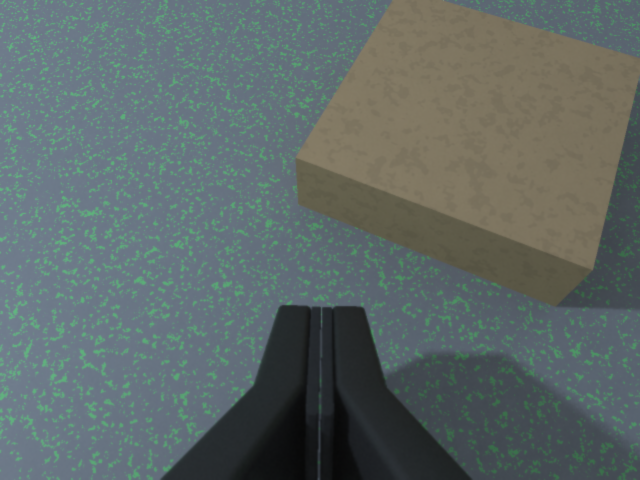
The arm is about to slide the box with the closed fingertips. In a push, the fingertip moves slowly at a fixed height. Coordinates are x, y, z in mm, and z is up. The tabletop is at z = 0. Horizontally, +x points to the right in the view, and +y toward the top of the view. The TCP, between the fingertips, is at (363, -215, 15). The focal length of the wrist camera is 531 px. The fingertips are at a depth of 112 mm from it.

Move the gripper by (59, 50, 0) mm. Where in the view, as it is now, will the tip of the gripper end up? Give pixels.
(548, 163)

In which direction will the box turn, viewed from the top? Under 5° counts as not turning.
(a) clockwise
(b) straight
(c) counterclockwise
c

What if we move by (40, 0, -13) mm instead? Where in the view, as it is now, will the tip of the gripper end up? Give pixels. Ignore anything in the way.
(492, 370)

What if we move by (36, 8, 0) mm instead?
(486, 319)

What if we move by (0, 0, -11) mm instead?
(320, 368)
